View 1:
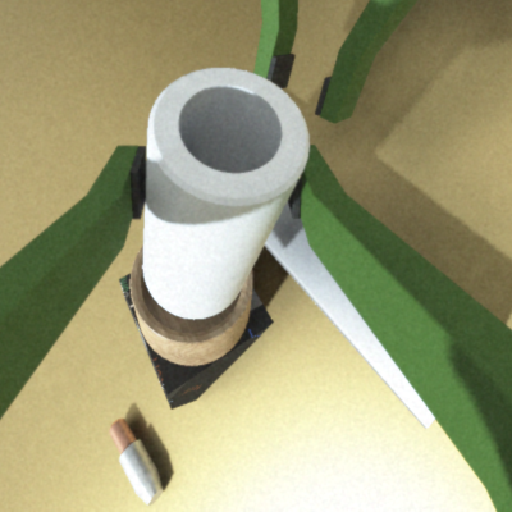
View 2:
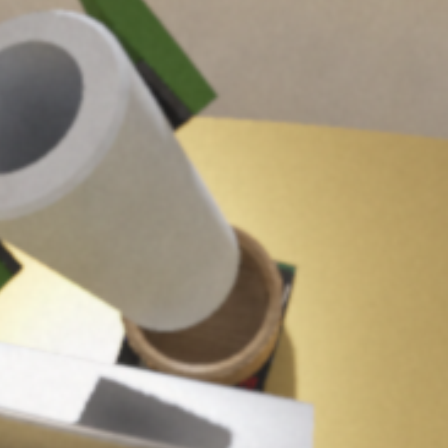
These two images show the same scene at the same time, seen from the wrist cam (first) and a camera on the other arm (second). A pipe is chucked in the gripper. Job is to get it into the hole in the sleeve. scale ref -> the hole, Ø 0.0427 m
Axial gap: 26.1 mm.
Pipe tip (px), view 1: (195, 261)
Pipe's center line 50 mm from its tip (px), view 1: (211, 199)
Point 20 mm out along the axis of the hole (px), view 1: (189, 252)
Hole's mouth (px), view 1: (191, 274)

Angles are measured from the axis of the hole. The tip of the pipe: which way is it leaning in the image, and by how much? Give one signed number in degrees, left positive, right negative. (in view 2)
-9°

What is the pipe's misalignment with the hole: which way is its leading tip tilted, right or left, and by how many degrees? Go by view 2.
Right, 9 degrees
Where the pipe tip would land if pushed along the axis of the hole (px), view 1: (197, 290)
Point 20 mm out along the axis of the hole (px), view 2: (193, 277)

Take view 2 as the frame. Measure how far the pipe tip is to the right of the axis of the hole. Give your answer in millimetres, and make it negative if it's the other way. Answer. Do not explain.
-4.9
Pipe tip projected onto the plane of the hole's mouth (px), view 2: (179, 287)
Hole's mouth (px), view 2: (199, 296)
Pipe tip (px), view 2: (168, 261)

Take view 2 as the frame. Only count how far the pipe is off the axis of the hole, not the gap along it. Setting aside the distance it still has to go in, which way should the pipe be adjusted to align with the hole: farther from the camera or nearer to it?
Nearer

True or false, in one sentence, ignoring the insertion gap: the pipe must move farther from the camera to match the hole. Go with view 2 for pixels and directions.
False, it must not move farther from the camera.

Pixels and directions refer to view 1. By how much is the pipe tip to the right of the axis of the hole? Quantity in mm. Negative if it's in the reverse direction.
1.8

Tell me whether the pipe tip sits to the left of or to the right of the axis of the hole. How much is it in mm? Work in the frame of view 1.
Right, 1.8 mm
